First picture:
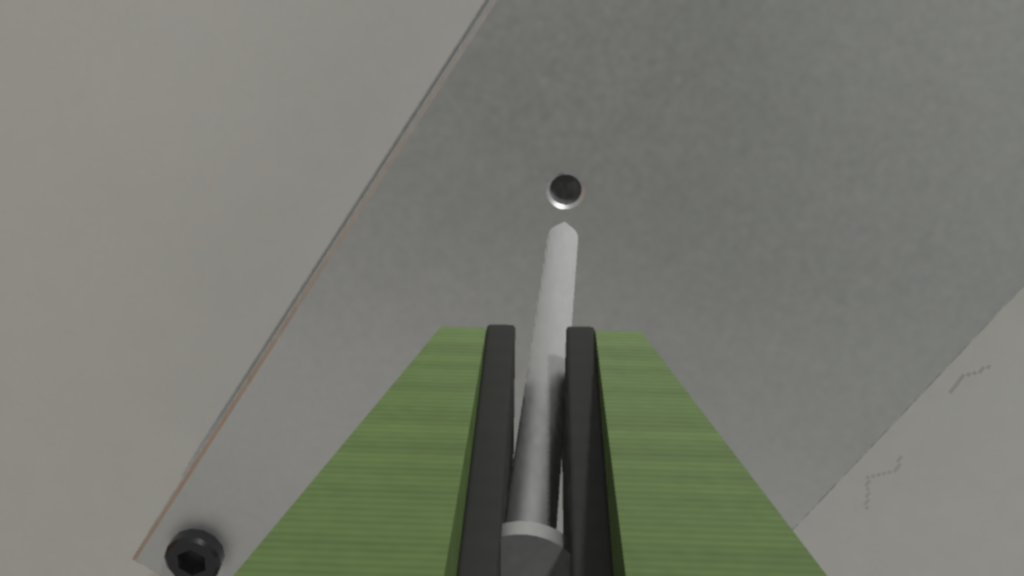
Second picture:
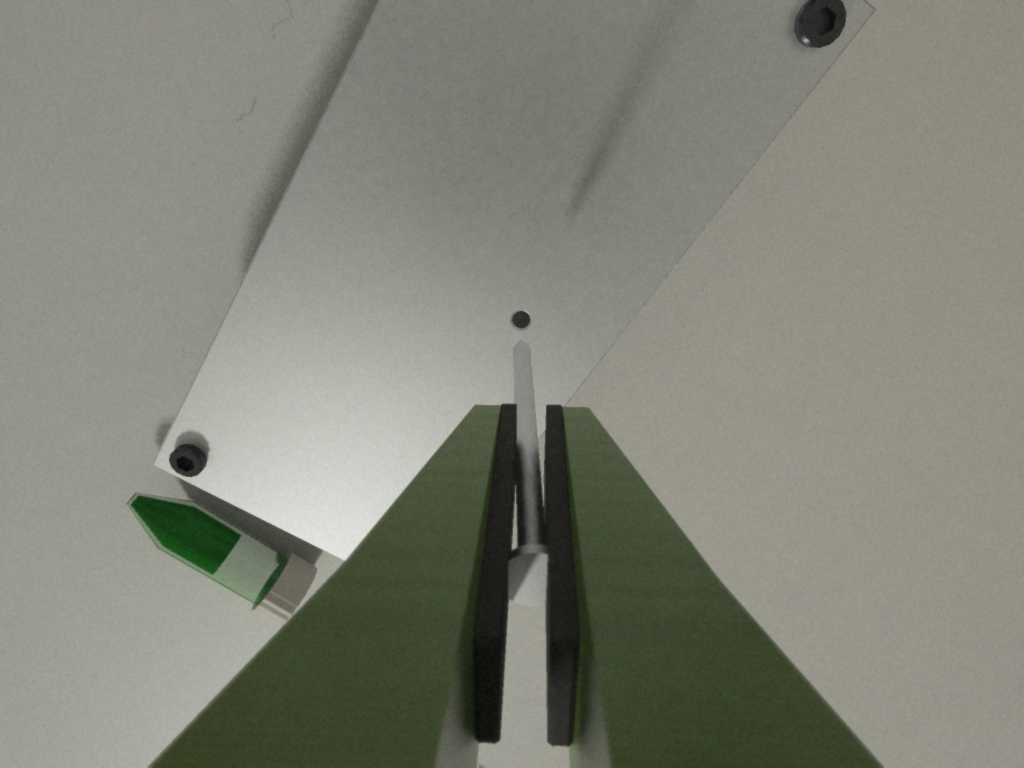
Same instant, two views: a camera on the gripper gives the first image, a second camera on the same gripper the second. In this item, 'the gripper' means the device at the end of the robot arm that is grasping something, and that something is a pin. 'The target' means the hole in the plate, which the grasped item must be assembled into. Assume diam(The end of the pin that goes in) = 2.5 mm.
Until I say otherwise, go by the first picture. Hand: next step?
It's lined up and straight, so push it straight in.
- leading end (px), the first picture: (564, 224)
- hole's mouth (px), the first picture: (565, 190)
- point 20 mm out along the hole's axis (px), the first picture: (563, 273)
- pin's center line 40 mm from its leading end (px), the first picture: (536, 469)
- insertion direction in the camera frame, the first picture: [0.06, -0.39, 0.92]
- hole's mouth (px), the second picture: (521, 320)
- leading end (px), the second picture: (521, 340)
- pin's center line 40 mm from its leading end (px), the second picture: (529, 503)
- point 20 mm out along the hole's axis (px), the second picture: (520, 369)
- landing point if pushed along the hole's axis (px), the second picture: (521, 320)
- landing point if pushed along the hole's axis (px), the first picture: (565, 190)
